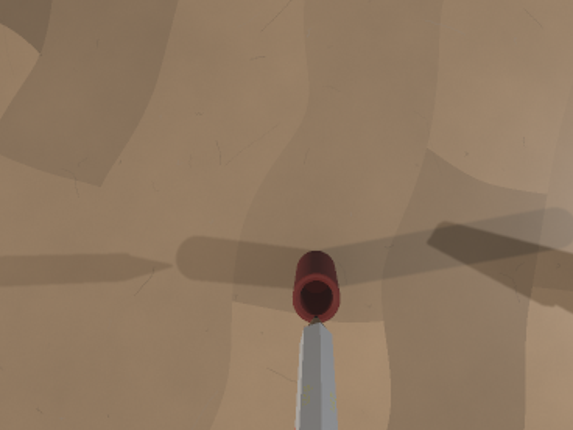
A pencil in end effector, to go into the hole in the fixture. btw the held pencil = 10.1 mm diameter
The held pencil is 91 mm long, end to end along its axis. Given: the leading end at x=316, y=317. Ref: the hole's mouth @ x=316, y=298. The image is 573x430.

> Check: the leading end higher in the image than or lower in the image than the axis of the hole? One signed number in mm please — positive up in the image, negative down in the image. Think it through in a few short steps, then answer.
Leading end at x=316, y=317, hole at x=316, y=298
Gap along the axis ≈ 8.8 mm
Pushed straight in, it lands at x=316, y=310
Its miss has a component of 11.5 px down in the image
Scale that way ≈ 3.05 px/mm
Offset = 11.5 / 3.05 = 3.8 mm
Answer: -3.8

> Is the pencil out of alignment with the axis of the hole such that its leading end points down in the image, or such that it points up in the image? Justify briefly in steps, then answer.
Leading end at x=316, y=317
50 mm back along its center line: x=316, y=400
If it were straight, that would be at x=316, y=372
The difference has a component of 28.8 px down in the image
At about 4.33 px/mm, that's 28.8 / 4.33 = 6.7 mm
Its tail end leans asin(6.7 / 50) = 8° that way, so its leading end points up in the image
Answer: Up

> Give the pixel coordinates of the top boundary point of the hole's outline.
x=316, y=281

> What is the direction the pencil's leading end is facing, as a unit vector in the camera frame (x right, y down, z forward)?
[0.00, 0.00, 1.00]

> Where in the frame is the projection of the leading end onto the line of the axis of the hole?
x=316, y=305
